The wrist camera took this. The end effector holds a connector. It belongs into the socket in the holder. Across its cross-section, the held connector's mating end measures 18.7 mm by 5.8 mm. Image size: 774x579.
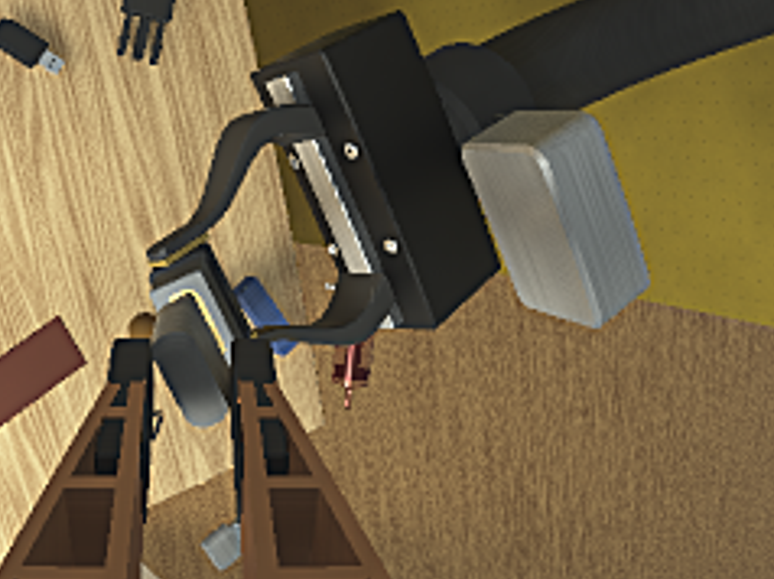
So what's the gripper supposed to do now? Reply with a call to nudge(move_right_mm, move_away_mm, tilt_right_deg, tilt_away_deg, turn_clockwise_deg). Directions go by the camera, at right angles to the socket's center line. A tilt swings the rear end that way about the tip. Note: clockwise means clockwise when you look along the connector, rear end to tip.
nudge(-0.1, 6.3, 0, 0, 0)
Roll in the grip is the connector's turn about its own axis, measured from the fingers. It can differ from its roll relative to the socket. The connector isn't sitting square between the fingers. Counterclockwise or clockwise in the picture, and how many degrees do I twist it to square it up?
Clockwise, 26°
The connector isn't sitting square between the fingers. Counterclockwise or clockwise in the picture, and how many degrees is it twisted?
Counterclockwise, 26°
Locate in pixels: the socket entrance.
(197, 327)
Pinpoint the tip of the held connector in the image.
(197, 327)
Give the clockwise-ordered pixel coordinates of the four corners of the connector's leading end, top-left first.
(170, 299), (191, 290), (224, 354), (203, 363)
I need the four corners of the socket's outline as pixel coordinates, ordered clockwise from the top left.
(170, 301), (192, 291), (223, 353), (201, 362)
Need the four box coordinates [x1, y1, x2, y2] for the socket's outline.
[170, 291, 223, 362]
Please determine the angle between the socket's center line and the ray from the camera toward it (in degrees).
22°
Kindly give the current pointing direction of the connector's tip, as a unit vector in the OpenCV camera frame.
[0.06, -0.44, 0.90]
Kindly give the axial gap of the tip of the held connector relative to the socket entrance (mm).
16 mm
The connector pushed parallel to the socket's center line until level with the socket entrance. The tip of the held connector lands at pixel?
(200, 305)
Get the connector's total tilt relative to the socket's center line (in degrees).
0°
